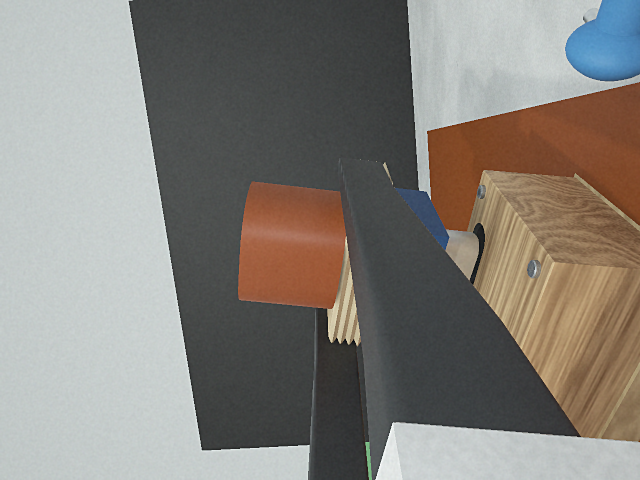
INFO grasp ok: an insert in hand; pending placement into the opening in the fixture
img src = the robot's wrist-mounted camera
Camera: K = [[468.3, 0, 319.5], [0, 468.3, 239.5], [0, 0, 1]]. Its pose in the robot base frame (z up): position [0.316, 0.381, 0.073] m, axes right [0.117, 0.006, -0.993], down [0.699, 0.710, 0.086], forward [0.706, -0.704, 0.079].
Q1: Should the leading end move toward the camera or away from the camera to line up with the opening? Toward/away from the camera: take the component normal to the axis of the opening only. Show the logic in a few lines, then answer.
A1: Leading end at (467, 264), opening at (473, 257)
Gap along the axis ≈ 3.2 mm
Pushed straight in, it lands at (477, 264)
Its miss has a component of 4.6 px toward the camera
Scale that way ≈ 1.06 px/mm
Offset = 4.6 / 1.06 = 4.3 mm
Final answer: Away
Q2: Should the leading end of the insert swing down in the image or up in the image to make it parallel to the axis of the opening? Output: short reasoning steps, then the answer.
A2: Leading end at (467, 264)
50 mm back along its center line: (314, 247)
If it were straight, that would be at (313, 251)
The difference has a component of 4.1 px up in the image
At about 3.13 px/mm, that's 4.1 / 3.13 = 1.3 mm
Its back end leans asin(1.3 / 50) = 1° that way, so its leading end points down in the image
Final answer: Up
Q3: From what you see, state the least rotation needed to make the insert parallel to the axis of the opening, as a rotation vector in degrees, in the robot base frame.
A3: [1, 3, 0]
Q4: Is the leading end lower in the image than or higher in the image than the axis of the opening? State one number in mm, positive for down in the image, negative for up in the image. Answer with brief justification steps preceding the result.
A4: Leading end at (467, 264), opening at (473, 257)
Gap along the axis ≈ 3.2 mm
Pushed straight in, it lands at (477, 264)
Its miss has a component of 7.5 px down in the image
Scale that way ≈ 3.05 px/mm
Offset = 7.5 / 3.05 = 2.5 mm
Final answer: 2.5
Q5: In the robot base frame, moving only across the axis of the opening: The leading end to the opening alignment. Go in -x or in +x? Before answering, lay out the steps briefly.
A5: Move down in the image ≈ -2.5 mm, along [0.67, 0.72, 0.16]
Move away from the camera ≈ 4.3 mm, along [0.72, -0.69, 0.10]
x: -2.5 × 0.67 + 4.3 × 0.72 = 1.4 mm
Final answer: +x
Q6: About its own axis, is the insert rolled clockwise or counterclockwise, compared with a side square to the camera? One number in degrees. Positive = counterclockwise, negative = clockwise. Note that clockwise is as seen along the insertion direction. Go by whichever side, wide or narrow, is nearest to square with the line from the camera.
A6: -30
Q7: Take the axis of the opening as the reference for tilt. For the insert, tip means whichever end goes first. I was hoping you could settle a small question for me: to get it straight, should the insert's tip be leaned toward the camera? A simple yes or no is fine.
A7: Yes
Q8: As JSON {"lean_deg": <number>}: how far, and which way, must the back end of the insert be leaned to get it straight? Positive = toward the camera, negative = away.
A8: {"lean_deg": -3}
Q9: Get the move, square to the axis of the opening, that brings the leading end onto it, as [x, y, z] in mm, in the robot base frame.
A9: [1.4, -4.8, 0.0]
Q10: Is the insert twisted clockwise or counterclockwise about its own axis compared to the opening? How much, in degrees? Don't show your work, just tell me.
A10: 0°
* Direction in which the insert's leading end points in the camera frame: [0.99, 0.11, 0.07]
